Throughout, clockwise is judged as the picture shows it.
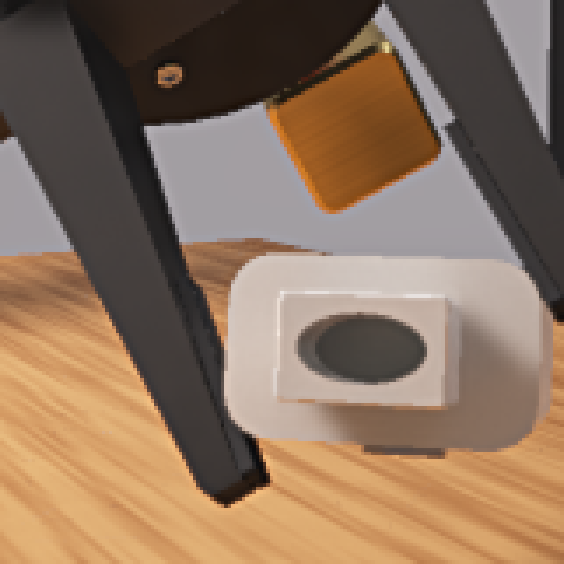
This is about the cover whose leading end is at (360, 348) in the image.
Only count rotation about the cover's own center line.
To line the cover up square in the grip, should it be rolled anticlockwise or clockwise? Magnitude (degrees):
Anticlockwise, 31°

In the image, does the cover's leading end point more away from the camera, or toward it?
Toward

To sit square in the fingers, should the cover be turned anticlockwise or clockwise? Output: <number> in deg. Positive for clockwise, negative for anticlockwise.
-31
